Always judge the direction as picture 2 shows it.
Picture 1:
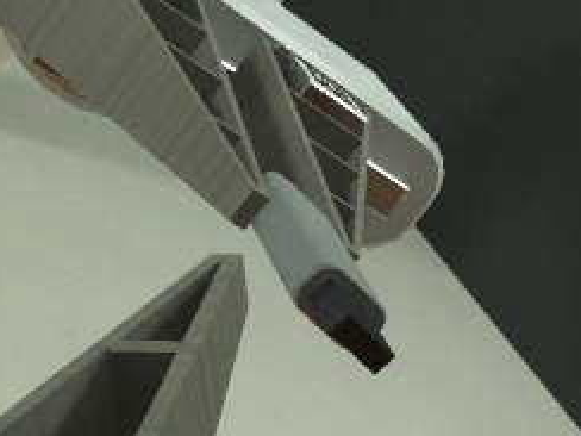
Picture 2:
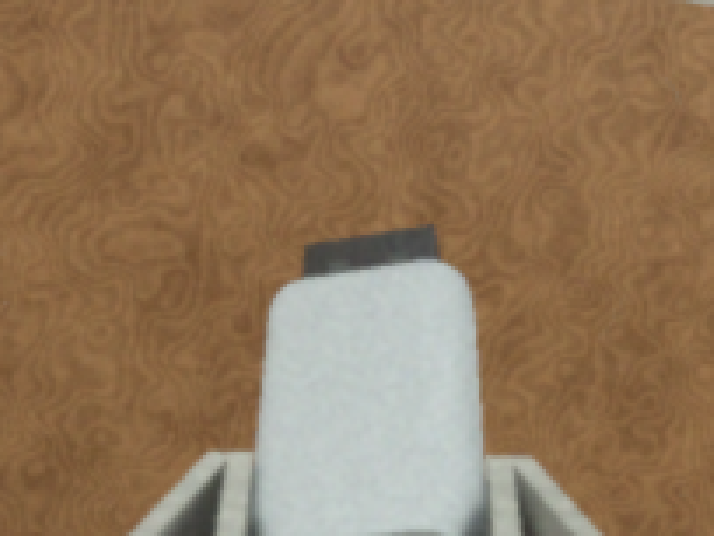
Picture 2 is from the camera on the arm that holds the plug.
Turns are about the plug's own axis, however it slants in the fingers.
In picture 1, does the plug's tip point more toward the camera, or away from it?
Toward
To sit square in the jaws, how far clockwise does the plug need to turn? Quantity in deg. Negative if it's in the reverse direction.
11
